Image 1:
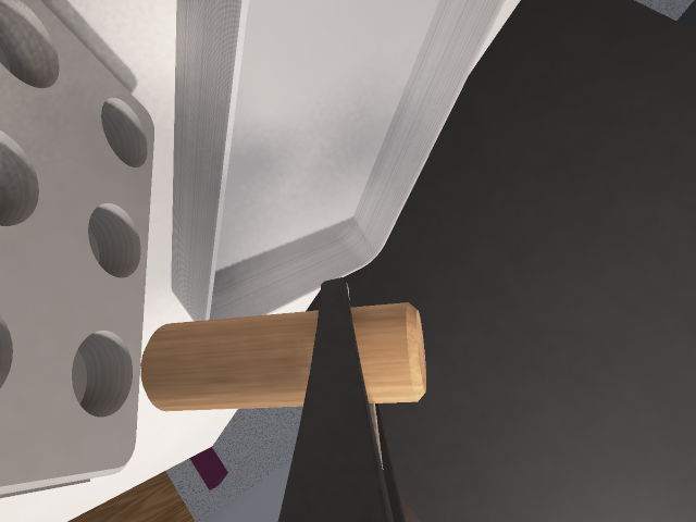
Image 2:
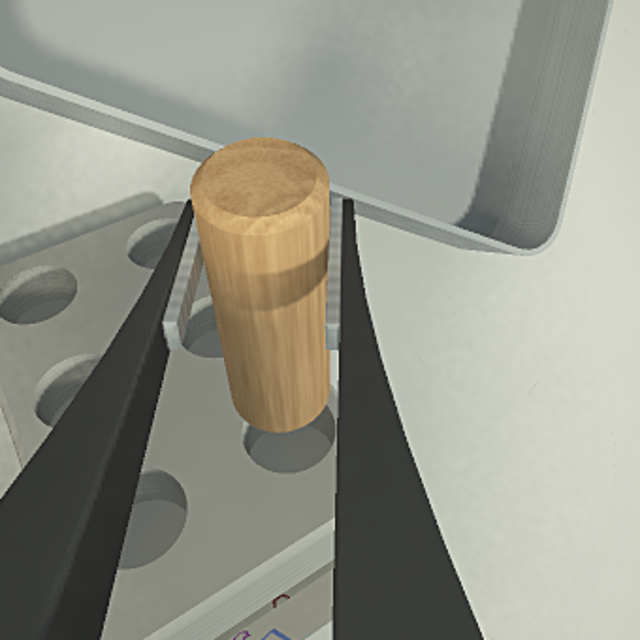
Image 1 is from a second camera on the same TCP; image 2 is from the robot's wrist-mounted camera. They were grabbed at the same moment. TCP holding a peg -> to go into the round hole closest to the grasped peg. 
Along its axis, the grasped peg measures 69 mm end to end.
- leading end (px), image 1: (164, 366)
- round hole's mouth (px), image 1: (105, 372)
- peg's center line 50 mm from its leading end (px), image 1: (344, 355)
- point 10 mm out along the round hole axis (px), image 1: (137, 368)
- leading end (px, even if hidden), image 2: (281, 390)
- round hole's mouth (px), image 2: (289, 429)
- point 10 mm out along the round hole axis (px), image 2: (287, 407)
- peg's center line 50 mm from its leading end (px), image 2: (266, 249)
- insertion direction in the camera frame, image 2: [0.00, 0.75, 0.66]
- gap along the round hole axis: 19.4 mm
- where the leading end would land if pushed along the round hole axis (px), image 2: (285, 435)
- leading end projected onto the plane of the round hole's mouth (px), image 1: (100, 375)

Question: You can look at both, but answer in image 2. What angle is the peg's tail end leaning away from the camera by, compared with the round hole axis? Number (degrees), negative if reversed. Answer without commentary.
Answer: -5

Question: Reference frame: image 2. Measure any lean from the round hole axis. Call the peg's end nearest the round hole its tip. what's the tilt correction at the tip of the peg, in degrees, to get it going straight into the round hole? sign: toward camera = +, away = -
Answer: +5°

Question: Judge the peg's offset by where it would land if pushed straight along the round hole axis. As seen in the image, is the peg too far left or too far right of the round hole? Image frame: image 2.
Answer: Too far left

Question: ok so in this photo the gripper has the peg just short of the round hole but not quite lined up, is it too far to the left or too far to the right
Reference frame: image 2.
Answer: too far to the left

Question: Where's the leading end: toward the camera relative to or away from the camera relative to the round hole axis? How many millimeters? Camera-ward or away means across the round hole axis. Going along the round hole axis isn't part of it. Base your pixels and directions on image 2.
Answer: toward, 1.6 mm

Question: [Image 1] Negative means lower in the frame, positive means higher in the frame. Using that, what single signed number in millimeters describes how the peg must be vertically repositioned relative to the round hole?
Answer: +0.7 mm

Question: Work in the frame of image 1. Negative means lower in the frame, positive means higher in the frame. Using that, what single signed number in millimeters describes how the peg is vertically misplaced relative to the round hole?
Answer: -0.7 mm
